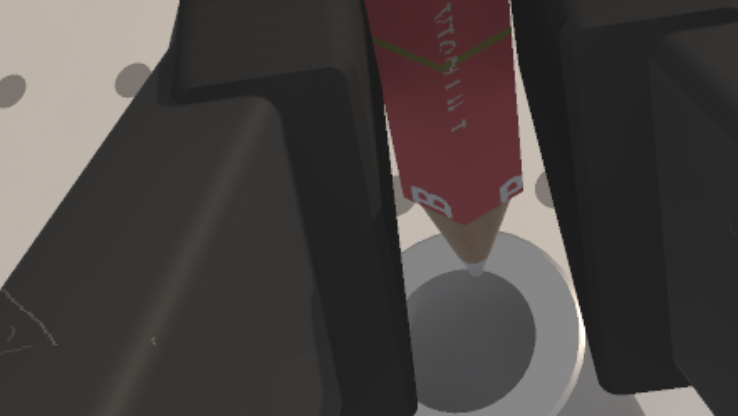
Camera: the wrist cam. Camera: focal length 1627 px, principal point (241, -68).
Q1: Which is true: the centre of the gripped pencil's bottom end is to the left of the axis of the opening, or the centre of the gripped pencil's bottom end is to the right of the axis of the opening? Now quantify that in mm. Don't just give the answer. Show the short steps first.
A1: Lower end at (476, 270), opening at (461, 339)
Gap along the axis ≈ 9.2 mm
Pushed straight in, it lands at (505, 316)
Its miss has a component of 46.6 px to the right
Scale that way ≈ 11.48 px/mm
Offset = 46.6 / 11.48 = 4.1 mm
=> 4.1 mm right
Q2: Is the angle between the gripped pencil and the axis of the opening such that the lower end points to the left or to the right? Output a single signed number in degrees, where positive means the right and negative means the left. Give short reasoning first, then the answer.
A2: Lower end at (476, 270)
30 mm back along its center line: (450, 84)
If it were straight, that would be at (355, 83)
The difference has a component of 93.3 px to the right
At about 14.49 px/mm, that's 93.3 / 14.49 = 6.4 mm
Its rear end leans asin(6.4 / 30) = 12° that way, so its lower end points to the left
=> -12
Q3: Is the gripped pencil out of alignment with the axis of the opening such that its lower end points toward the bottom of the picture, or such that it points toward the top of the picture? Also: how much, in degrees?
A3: 2 degrees up
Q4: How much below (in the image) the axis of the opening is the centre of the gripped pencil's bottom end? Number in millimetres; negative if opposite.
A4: -1.4
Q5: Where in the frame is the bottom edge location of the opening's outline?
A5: (467, 412)
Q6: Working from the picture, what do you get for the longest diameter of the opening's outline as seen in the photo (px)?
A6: 151
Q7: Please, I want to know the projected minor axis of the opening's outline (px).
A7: 138
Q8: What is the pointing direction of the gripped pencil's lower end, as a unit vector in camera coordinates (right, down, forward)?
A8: [0.17, 0.58, 0.80]
